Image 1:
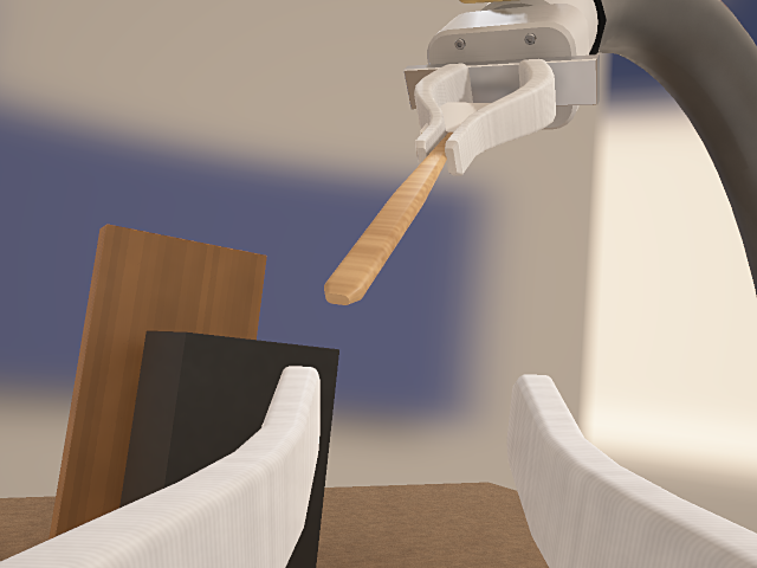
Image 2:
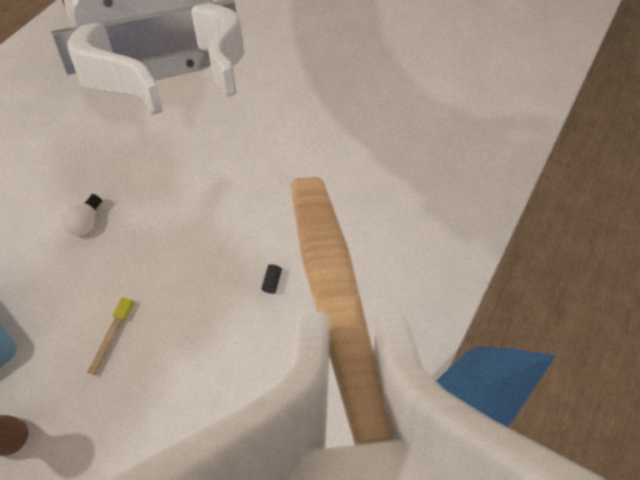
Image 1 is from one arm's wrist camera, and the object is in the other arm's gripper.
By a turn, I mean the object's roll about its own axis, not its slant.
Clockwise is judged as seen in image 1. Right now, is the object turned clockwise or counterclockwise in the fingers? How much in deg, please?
4° clockwise
